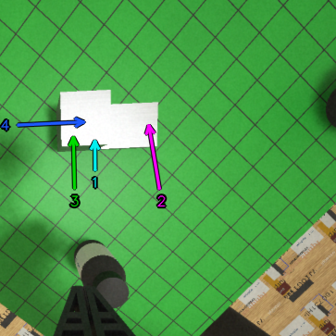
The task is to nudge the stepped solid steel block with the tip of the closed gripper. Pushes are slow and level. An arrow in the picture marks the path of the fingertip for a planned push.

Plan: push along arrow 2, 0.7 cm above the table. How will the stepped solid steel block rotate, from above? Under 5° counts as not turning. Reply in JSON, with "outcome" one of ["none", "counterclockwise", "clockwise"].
{"outcome": "counterclockwise"}
